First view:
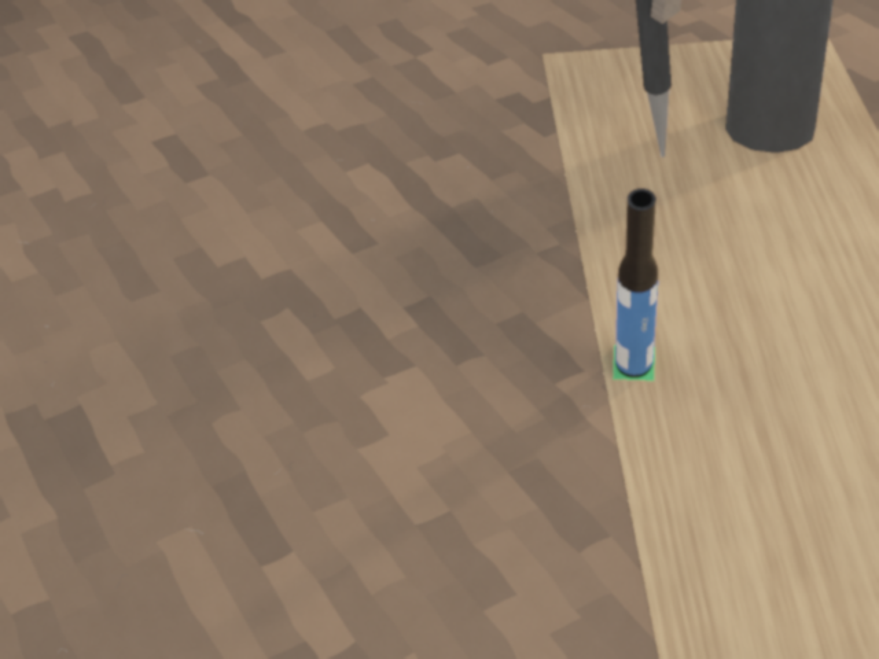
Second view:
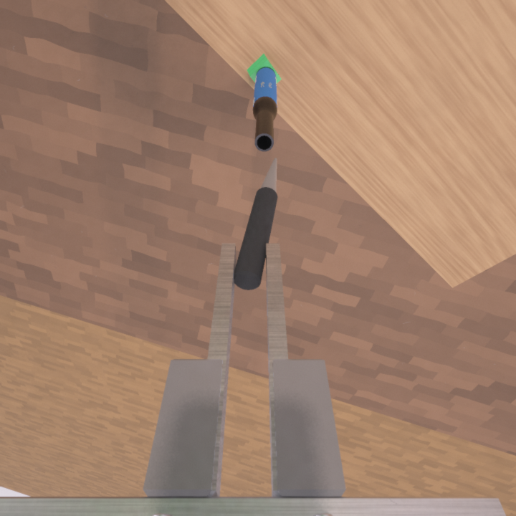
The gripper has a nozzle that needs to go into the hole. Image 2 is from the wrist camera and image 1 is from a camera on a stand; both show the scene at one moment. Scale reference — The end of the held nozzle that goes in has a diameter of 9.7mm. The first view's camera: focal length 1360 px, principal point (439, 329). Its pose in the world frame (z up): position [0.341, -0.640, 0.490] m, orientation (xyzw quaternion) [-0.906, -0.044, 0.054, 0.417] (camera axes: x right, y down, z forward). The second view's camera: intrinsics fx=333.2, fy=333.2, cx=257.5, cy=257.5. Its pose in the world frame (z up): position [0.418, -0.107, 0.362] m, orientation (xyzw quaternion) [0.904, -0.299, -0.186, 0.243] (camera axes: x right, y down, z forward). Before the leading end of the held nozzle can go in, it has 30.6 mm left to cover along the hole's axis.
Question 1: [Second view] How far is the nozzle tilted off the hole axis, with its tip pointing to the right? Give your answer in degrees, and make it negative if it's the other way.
8
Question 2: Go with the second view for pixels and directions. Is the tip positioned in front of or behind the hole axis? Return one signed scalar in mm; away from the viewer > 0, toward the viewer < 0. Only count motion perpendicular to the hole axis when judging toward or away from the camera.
-4.3
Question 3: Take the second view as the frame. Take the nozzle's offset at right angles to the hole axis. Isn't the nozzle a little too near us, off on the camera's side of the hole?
Yes
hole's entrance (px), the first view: (641, 199)
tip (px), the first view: (663, 155)
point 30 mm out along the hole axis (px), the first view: (643, 154)
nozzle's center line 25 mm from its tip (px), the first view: (659, 111)
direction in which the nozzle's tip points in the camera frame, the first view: [0.18, 0.64, 0.75]
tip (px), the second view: (275, 159)
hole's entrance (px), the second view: (264, 142)
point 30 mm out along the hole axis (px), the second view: (263, 165)
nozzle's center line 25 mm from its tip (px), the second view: (270, 181)
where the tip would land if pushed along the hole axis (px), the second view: (274, 136)
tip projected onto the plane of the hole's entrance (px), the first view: (660, 201)
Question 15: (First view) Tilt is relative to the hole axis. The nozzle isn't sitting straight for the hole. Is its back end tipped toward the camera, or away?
Away
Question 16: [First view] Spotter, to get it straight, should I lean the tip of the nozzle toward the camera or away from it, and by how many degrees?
Away from the camera, 5°
